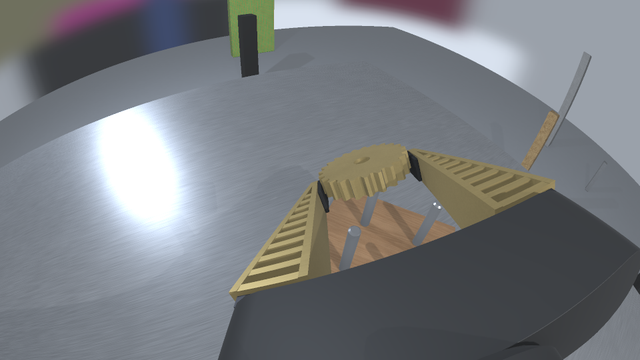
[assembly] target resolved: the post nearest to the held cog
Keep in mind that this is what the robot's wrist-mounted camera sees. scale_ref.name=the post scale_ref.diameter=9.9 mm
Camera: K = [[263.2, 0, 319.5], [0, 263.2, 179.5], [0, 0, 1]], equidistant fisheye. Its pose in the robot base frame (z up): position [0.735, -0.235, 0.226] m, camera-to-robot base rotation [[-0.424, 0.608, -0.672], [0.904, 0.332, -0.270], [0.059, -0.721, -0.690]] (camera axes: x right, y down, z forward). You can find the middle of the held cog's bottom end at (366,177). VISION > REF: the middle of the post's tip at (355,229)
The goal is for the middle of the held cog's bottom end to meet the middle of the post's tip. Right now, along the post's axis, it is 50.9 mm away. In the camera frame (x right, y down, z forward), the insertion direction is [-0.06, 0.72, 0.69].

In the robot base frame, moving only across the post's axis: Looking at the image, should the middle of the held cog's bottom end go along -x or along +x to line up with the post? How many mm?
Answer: +x, 3 mm

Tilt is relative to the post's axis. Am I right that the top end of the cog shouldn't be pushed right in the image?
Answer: No

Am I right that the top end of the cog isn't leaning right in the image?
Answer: Yes

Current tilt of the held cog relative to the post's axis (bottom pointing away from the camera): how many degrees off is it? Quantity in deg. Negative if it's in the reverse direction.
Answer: -16

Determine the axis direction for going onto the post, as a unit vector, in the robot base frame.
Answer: [0.00, 0.00, -1.00]

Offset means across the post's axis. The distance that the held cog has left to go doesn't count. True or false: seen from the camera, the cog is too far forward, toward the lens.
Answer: False

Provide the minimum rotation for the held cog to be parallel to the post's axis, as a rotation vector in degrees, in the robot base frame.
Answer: [-31, 10, 0]

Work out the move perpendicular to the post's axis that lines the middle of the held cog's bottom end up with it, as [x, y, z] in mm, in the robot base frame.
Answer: [2.6, 1.7, 0.0]

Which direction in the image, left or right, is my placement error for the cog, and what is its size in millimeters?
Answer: Left, 1 mm

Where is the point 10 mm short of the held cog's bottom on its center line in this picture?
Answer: (362,162)

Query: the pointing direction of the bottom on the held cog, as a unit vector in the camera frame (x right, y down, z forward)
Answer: [0.34, 0.88, 0.33]

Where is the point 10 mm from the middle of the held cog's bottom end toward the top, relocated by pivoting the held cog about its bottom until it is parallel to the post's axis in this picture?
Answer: (369,164)
